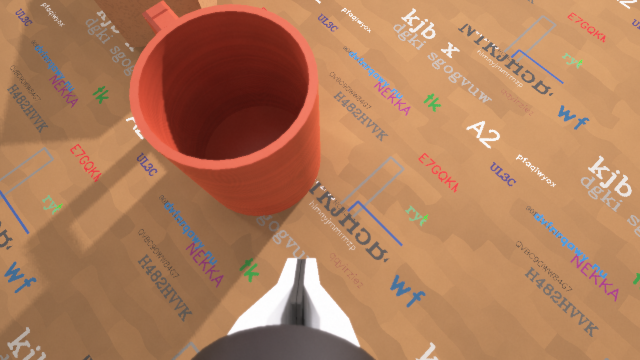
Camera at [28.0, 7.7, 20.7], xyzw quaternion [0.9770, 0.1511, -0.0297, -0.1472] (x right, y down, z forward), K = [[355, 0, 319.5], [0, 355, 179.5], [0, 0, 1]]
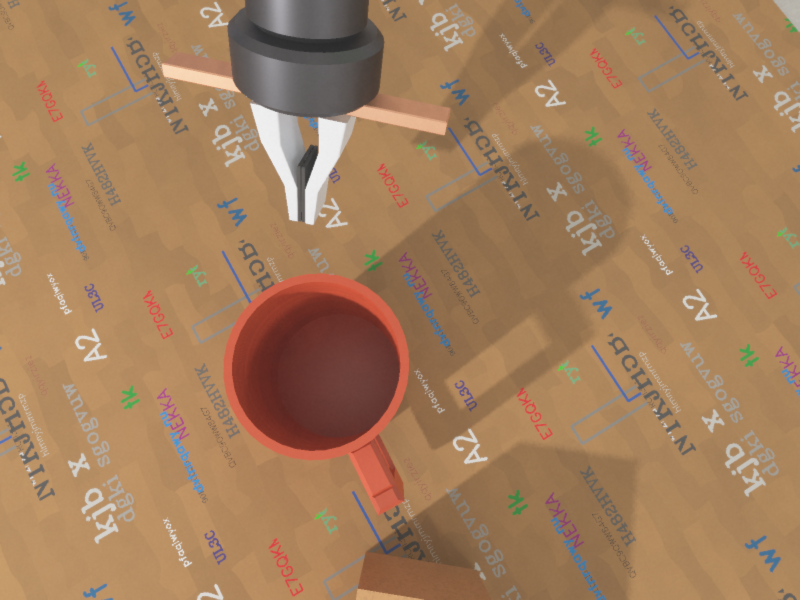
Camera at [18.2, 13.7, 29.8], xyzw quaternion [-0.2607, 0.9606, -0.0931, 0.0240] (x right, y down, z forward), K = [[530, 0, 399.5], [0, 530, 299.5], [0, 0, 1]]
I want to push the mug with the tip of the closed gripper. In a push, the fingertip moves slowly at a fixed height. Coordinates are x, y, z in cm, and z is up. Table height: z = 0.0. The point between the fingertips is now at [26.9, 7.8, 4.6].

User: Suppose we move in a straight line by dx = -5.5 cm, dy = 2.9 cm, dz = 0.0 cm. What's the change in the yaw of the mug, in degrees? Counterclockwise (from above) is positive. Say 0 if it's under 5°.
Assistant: -17

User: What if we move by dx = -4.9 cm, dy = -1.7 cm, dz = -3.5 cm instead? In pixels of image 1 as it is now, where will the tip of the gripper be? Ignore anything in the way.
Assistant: [207, 284]
